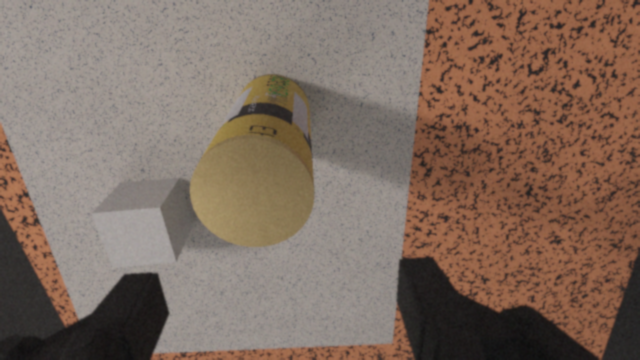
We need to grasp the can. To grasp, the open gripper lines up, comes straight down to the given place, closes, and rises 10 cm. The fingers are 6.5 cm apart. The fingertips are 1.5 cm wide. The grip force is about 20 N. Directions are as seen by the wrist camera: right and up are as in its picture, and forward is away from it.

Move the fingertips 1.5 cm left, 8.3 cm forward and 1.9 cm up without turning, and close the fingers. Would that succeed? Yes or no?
Yes
